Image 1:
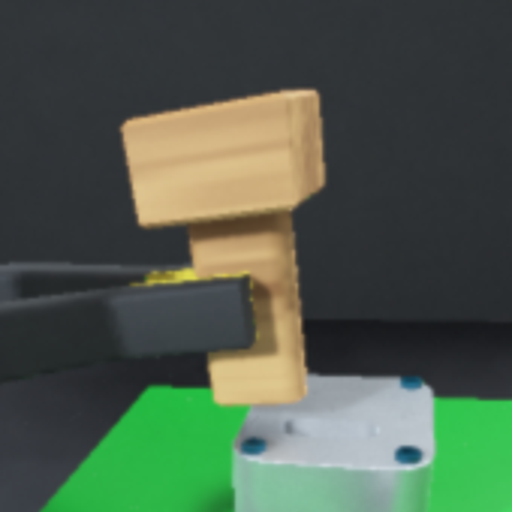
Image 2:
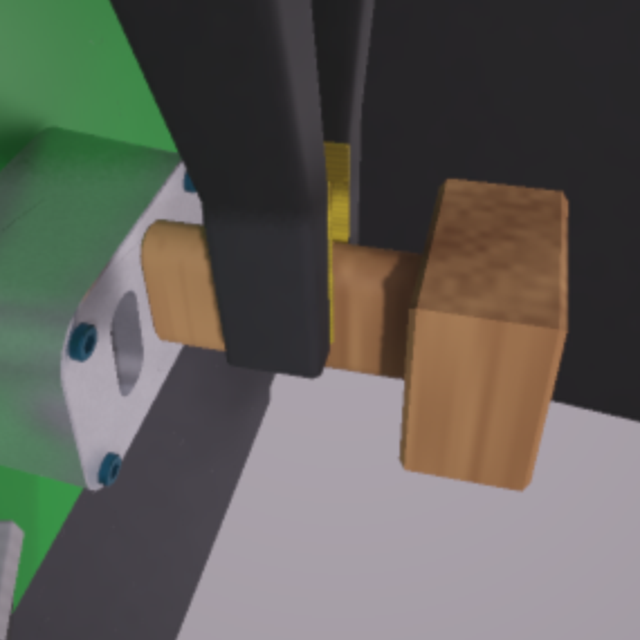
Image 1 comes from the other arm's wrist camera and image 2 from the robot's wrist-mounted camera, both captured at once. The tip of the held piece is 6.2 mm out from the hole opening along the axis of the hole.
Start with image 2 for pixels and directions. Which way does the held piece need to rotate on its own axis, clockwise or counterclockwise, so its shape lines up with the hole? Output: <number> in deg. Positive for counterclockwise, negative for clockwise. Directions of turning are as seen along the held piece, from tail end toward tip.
4
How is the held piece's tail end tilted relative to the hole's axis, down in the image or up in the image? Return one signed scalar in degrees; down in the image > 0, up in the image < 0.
-4
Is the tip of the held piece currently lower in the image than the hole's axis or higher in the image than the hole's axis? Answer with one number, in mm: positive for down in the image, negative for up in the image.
-11.3
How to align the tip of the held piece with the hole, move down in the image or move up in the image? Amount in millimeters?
down, 11.3 mm
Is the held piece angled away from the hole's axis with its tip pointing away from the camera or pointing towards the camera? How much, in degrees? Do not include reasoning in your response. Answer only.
away, 4°
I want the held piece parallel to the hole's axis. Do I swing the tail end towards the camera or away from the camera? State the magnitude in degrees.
away, 4°
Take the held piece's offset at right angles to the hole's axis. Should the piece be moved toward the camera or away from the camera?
away from the camera
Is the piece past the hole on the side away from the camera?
No
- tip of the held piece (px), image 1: (260, 399)
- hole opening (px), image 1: (329, 428)
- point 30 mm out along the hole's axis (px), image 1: (333, 297)
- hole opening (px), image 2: (128, 345)
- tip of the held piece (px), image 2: (157, 281)
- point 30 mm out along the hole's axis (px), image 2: (296, 386)
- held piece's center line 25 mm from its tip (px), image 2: (310, 304)
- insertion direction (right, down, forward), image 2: [-0.97, -0.22, 0.11]
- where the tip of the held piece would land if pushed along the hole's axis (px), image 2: (120, 272)
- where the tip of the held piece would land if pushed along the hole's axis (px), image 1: (260, 423)
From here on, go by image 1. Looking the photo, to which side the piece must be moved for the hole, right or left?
Right
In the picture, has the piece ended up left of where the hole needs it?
Yes
